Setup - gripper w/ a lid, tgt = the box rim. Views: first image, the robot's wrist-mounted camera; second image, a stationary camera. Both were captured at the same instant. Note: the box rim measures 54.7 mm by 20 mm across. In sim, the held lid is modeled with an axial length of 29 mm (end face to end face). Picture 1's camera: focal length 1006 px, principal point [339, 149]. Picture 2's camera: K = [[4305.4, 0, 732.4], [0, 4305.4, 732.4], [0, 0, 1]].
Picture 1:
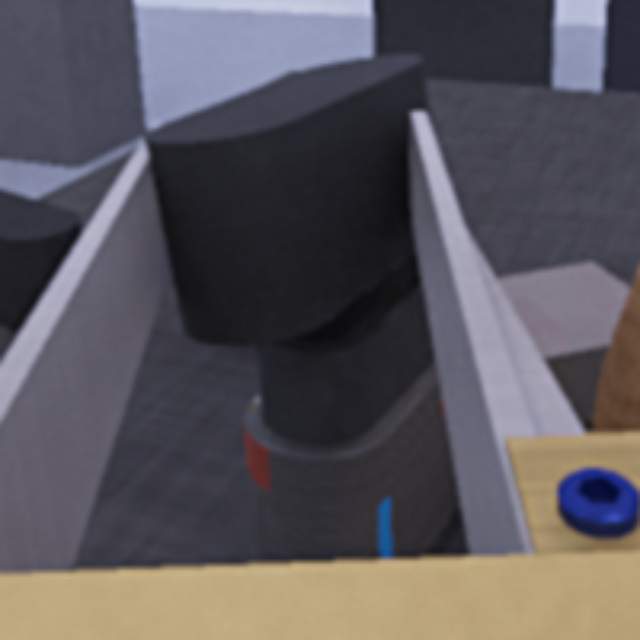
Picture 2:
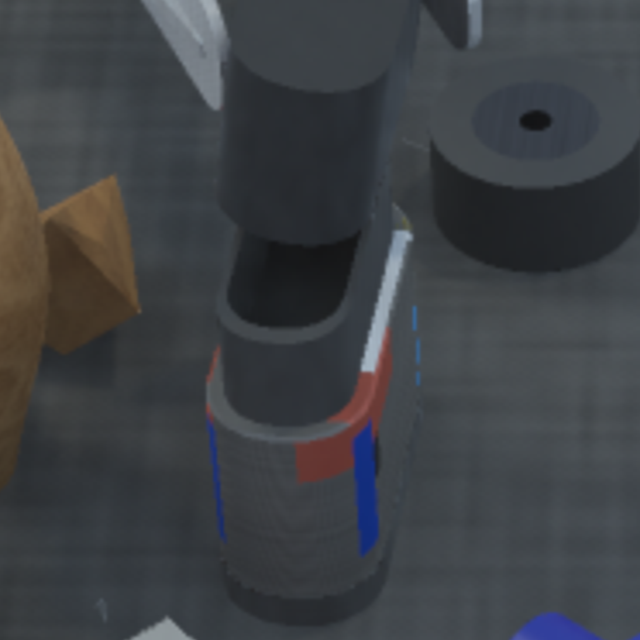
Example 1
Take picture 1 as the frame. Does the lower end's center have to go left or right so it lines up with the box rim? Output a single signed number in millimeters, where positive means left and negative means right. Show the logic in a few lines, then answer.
Lower end at [326, 268], box rim at [369, 280]
Gap along the axis ≈ 8.3 mm
Pushed straight on, it lands at [327, 315]
Its miss has a component of 42.5 px left
Scale that way ≈ 5.86 px/mm
Offset = 42.5 / 5.86 = 7.3 mm
Answer: -7.3
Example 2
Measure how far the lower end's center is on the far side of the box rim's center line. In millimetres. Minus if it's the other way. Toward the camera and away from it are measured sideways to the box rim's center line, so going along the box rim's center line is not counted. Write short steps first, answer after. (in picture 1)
Picture 1: lower end at [326, 268], box rim at [369, 280]
Picture 2: lower end at [316, 121], box rim at [304, 225]
Let g be the gap along the axis, d the offset away from picture 1's camera, and s the offset to the right in picture 1
s ≈ -7.2 mm
In picture 1 it looks 2.1 mm out along the axis: 0.91 g + 0.42 d + 0.01 s = 2.1
In picture 2 it looks 15.6 mm out along the axis: 0.78 g - 0.6 d - 0.19 s = 15.6
Solving: g = 8.3 mm, d = -12.9 mm
Answer: -12.9
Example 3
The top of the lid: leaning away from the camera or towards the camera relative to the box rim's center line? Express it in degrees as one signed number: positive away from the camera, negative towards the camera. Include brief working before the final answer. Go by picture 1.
If it were straight, the lid would be seen about 66° from end-on
It's seen about 71° from end-on
Its top leans 71 - 66 = 5° away from the camera, so its lower end points towards the camera
Answer: 5
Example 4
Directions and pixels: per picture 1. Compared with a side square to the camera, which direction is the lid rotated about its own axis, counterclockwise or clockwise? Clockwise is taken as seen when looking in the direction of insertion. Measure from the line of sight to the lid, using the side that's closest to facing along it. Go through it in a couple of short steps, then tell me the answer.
Across its lower end, its midline runs from [266, 265] to [390, 272]
Square to the camera, that would run from [253, 281] to [398, 256]
So it's rolled about 35° clockwise
Answer: clockwise
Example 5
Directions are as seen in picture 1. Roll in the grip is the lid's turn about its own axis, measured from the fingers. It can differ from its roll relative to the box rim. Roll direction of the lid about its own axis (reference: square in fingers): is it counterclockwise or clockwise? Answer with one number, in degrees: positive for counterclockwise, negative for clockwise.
-31
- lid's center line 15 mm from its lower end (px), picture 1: [311, 180]
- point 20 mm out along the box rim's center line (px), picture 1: [366, 173]
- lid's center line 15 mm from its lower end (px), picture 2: [325, 43]
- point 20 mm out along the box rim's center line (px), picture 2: [296, 119]
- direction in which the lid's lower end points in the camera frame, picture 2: [-0.16, 0.67, 0.72]
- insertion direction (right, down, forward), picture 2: [-0.01, 0.70, 0.72]
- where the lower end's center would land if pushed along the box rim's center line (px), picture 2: [319, 164]
